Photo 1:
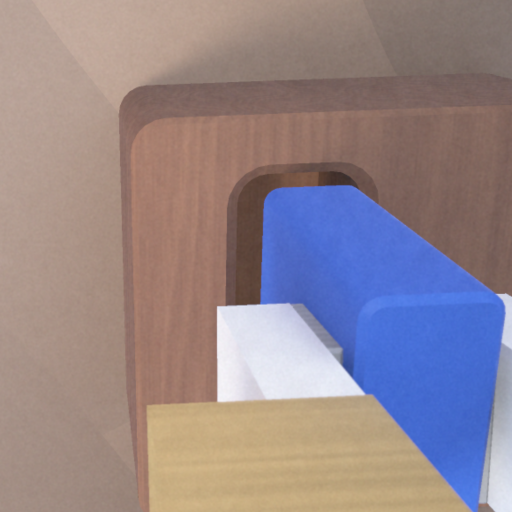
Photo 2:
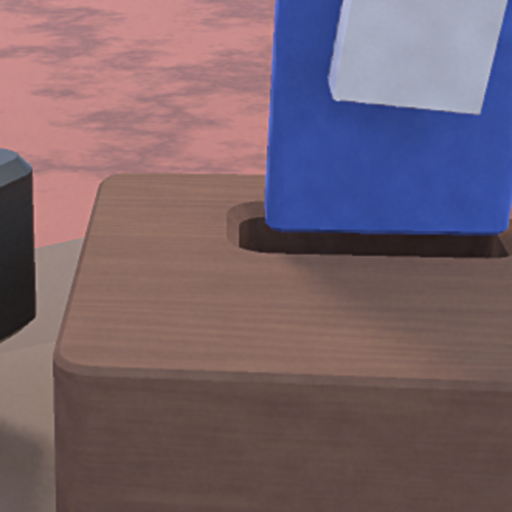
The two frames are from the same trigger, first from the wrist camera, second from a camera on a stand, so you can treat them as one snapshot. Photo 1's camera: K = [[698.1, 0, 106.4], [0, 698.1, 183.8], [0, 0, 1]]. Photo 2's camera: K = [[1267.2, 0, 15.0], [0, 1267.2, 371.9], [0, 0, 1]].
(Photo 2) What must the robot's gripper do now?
It's lined up and straight, so guide it straight in.
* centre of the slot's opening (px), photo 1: (298, 295)
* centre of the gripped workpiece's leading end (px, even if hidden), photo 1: (306, 291)
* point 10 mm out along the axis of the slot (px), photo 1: (319, 324)
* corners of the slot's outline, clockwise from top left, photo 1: (240, 178), (367, 173), (350, 400), (235, 405)
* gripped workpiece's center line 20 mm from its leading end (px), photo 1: (354, 358)
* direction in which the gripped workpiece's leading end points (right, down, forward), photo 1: [-0.03, -0.28, 0.96]
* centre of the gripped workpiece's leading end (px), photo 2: (381, 218)
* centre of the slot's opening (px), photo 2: (369, 227)
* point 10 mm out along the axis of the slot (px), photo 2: (376, 164)
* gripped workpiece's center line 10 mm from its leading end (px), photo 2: (387, 154)
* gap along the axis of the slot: 1.8 mm
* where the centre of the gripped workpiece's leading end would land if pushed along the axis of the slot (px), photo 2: (380, 229)
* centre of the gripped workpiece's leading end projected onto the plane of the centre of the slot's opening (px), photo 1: (303, 286)
